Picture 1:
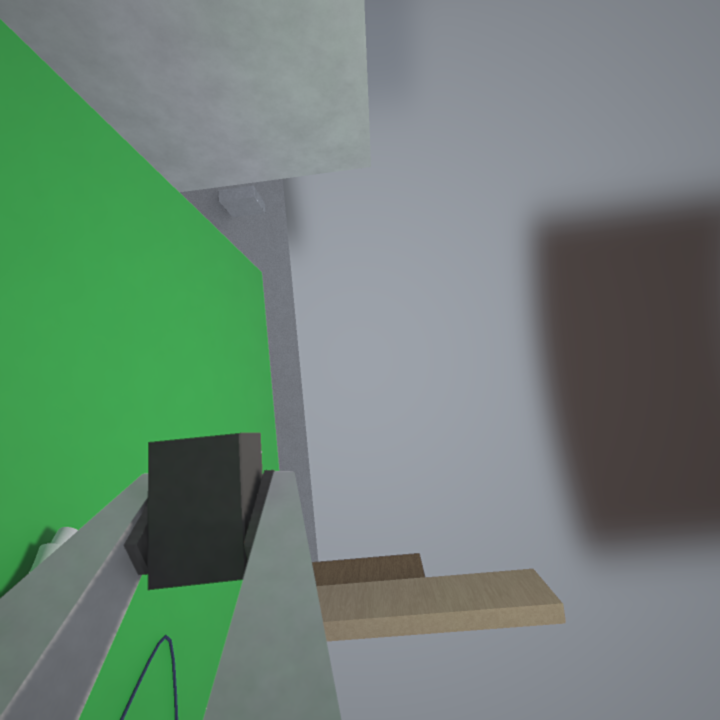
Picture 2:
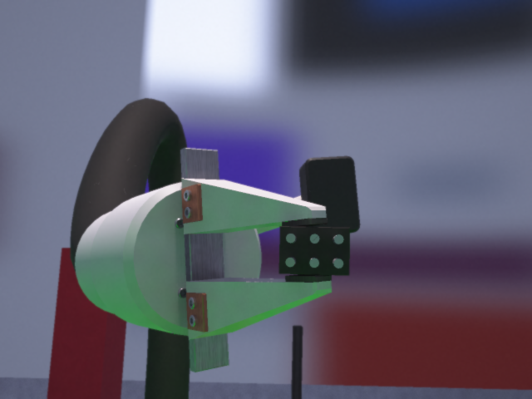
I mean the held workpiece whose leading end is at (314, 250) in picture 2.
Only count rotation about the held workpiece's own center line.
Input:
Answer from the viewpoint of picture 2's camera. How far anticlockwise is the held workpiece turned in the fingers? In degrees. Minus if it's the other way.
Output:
-5.0
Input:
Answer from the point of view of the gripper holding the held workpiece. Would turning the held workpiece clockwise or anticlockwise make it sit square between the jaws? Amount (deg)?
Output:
Clockwise, 5.0 degrees
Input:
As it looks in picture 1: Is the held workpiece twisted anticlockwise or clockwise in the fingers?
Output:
Anticlockwise
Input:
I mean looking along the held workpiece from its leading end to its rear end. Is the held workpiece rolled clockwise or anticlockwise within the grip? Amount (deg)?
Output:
Clockwise, 5.0 degrees
